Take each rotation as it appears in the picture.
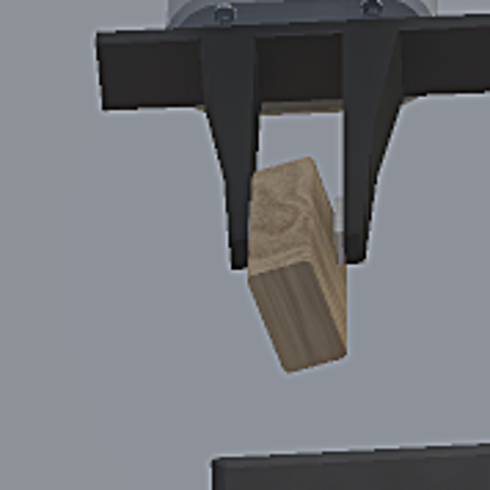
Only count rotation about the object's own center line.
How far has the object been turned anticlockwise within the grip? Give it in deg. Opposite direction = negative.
15
